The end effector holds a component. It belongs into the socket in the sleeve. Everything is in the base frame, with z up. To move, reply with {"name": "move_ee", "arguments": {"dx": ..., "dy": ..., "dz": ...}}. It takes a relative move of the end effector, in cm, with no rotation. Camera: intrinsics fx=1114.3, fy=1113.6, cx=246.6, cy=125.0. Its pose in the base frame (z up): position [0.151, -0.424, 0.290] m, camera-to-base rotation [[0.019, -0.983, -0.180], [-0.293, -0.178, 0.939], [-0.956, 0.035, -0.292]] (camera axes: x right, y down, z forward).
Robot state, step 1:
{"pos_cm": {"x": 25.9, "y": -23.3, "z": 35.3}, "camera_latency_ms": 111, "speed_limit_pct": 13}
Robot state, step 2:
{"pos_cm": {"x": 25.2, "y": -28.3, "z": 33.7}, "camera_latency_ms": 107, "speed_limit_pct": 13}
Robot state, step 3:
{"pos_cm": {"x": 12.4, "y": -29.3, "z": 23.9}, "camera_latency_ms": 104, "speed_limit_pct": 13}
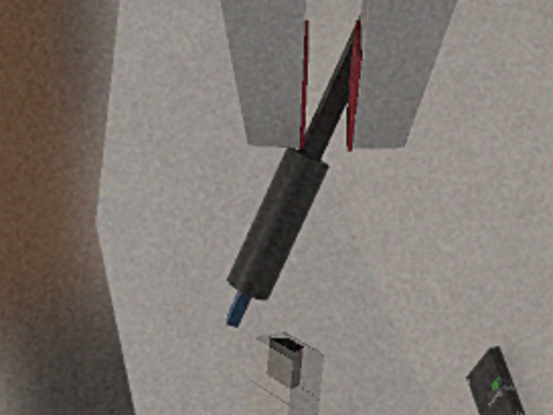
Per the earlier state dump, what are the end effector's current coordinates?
{"x": 12.4, "y": -29.3, "z": 23.9}

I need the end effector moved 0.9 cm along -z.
{"name": "move_ee", "arguments": {"dx": 0.0, "dy": 0.0, "dz": -0.9}}

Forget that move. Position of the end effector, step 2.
{"x": 25.2, "y": -28.3, "z": 33.7}

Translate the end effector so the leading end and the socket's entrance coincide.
{"name": "move_ee", "arguments": {"dx": -0.2, "dy": -0.5, "dz": -0.6}}
